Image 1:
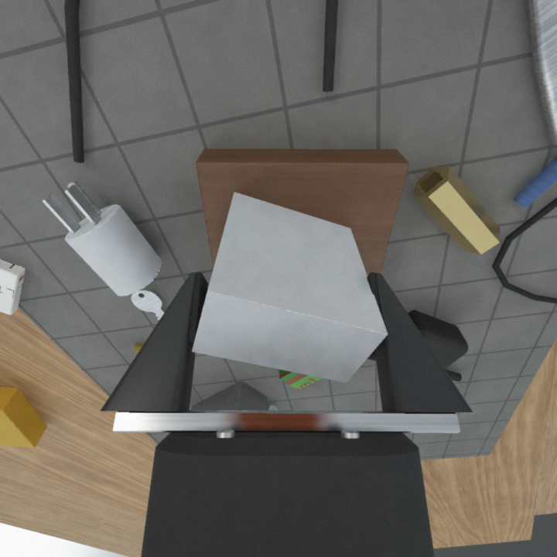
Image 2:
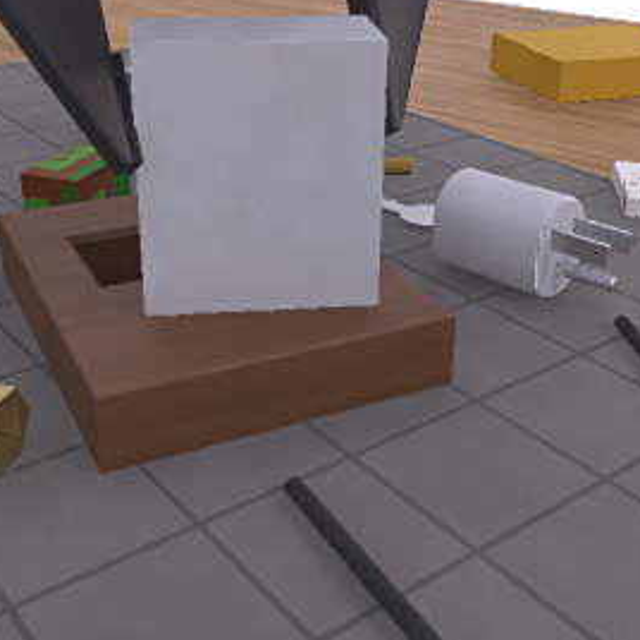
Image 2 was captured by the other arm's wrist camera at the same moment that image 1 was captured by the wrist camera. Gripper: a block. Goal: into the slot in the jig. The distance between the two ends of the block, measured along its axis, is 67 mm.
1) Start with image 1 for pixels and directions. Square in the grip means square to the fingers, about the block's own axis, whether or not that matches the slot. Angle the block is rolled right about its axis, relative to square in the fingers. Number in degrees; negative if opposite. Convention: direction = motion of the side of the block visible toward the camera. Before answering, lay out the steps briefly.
Across its leading end, its midline runs from (227, 219) to (337, 251)
Square in the fingers, that would run from (225, 235) to (342, 236)
So it's rolled about 19° right
=> 19
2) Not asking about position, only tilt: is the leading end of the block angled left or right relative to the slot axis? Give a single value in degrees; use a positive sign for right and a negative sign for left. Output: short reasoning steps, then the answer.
Leading end at (284, 236)
50 mm back along its center line: (286, 307)
If it were straight, that would be at (286, 307)
The difference has a component of 0.0 px left
At about 2.72 px/mm, that's 0.0 / 2.72 = 0.0 mm
Its rear end leans asin(0.0 / 50) = 0° that way
=> 0
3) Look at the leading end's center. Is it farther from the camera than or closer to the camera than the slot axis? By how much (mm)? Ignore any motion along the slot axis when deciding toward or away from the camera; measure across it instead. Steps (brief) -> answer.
Image 1: leading end at (284, 236), slot at (292, 288)
Image 2: leading end at (258, 285), slot at (195, 241)
Let g be the gap along the axis, d the offset away from image 1's camera, and s the offset to the right in image 1
s ≈ -3.2 mm
In image 1 it looks -26.1 mm out along the axis: 0.66 g + 0.75 d + 0.01 s = -26.1
In image 2 it looks -12.0 mm out along the axis: 0.92 g + 0.36 d - 0.15 s = -12.0
Solving: g = 0.1 mm, d = -34.8 mm
=> closer, 34.8 mm
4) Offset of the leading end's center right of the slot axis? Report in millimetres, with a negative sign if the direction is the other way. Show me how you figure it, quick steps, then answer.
Leading end at (284, 236), slot at (292, 288)
Gap along the axis ≈ 0.1 mm
Pushed straight in, it lands at (284, 235)
Its miss has a component of 6.1 px left
Scale that way ≈ 1.89 px/mm
Offset = 6.1 / 1.89 = 3.2 mm
=> -3.2
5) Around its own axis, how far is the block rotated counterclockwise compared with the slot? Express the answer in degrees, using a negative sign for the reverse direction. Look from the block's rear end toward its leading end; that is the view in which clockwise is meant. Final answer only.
-19
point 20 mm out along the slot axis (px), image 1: (293, 314)
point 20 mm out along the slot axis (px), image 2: (192, 175)
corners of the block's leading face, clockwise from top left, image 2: (147, 267), (358, 258), (377, 305), (145, 316)
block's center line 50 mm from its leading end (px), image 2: (256, 97)
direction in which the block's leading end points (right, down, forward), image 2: [-0.02, 0.92, 0.39]
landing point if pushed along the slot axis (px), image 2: (258, 286)
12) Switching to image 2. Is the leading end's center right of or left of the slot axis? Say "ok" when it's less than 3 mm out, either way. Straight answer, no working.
right
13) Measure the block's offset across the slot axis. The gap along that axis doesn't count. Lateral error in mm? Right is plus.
17.0 mm
